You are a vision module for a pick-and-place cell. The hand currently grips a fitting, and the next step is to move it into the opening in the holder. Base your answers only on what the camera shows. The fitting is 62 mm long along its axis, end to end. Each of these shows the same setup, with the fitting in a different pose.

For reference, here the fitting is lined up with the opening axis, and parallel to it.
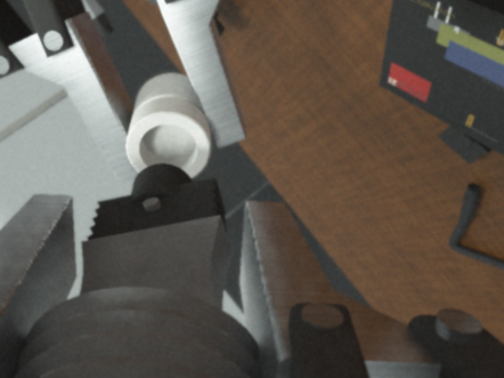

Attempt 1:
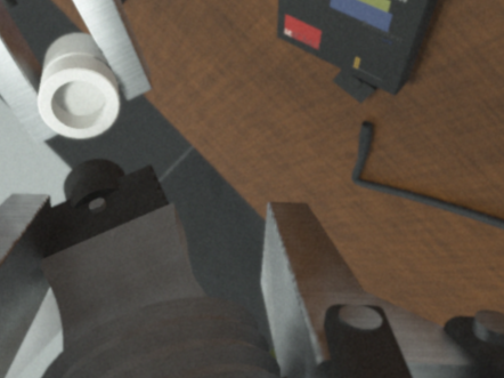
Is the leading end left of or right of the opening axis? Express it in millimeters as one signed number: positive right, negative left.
3.8
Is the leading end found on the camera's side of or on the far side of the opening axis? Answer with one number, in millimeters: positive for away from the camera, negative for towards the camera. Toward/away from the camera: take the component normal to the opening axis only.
1.9
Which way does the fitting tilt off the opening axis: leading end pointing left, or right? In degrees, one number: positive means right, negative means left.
-11
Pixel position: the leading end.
(94, 182)
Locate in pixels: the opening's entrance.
(79, 105)
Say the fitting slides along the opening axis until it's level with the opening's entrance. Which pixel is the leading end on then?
(94, 112)

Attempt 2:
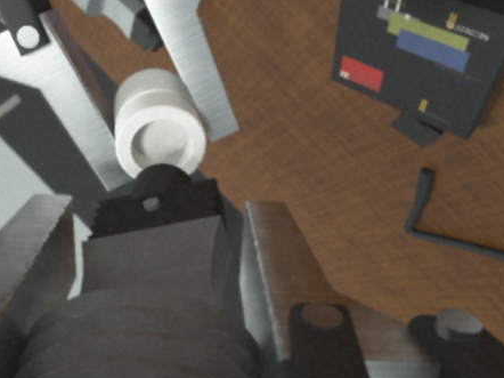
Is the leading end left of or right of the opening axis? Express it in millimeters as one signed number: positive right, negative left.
-1.2
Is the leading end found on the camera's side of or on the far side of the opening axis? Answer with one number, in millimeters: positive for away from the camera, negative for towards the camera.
5.2
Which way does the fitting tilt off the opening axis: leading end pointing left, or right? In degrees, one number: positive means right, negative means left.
10
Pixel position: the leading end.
(163, 187)
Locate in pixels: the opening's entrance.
(161, 147)
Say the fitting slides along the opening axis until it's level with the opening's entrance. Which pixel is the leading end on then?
(160, 167)

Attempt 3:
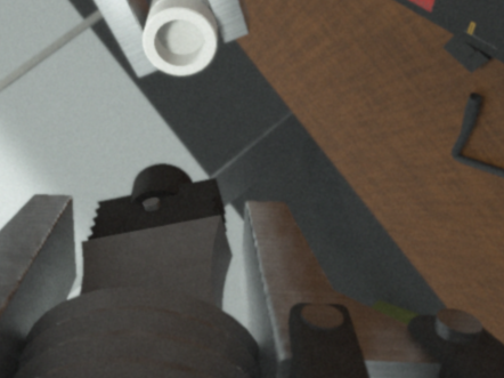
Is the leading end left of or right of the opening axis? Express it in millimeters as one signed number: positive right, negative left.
1.3
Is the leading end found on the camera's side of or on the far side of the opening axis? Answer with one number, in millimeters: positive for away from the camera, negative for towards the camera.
9.2
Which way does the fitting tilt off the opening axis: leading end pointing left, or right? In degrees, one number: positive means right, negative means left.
-1
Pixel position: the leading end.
(163, 187)
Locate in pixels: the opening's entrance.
(179, 43)
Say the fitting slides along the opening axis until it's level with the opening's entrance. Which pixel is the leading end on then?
(180, 73)

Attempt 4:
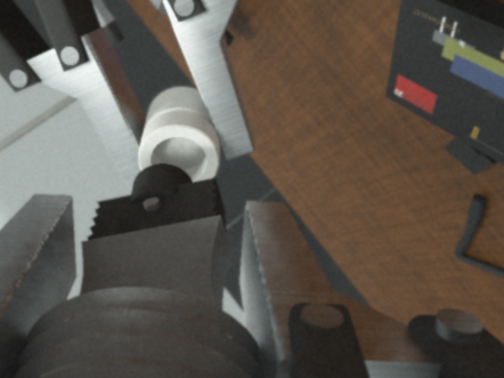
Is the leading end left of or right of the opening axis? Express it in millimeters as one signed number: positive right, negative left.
-2.7
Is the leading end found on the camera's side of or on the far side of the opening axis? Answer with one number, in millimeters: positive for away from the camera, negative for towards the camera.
-4.5
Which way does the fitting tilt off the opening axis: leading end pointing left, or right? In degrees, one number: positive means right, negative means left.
-1
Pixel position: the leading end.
(163, 187)
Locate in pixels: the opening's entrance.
(178, 161)
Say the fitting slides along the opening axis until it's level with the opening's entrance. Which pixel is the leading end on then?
(169, 145)

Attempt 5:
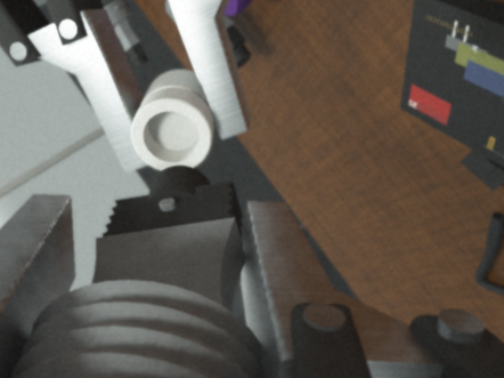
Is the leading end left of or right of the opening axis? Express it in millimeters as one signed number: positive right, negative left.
5.8
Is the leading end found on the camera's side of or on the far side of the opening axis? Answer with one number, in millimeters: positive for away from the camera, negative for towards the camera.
1.2
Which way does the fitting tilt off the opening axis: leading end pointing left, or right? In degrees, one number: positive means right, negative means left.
-1
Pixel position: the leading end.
(181, 189)
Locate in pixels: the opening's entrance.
(170, 137)
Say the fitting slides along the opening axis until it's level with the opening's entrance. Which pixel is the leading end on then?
(191, 147)

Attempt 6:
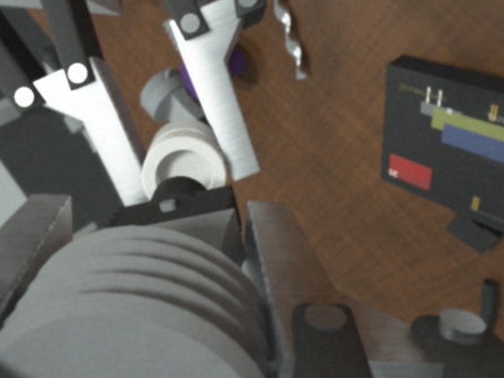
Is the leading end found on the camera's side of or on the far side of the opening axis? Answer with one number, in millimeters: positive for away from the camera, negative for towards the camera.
2.0
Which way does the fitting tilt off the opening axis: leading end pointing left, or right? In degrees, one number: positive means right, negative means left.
4
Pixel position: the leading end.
(182, 202)
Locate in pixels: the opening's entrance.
(183, 177)
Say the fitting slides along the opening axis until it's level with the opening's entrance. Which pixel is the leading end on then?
(183, 185)

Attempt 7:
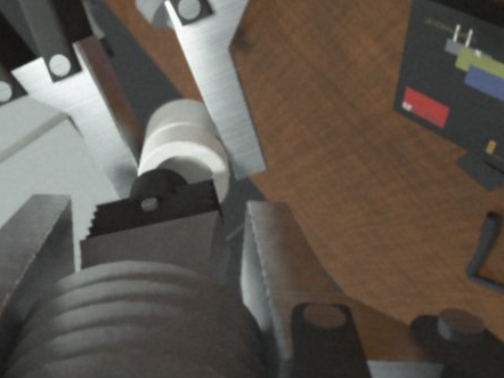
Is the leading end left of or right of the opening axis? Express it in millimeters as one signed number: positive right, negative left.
-4.7
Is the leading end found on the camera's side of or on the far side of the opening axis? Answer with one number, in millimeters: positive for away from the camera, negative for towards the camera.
1.3
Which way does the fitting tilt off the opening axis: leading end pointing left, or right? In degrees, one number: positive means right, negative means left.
0
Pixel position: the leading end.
(161, 193)
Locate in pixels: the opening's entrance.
(183, 182)
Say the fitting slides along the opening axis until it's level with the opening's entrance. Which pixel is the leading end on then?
(162, 185)
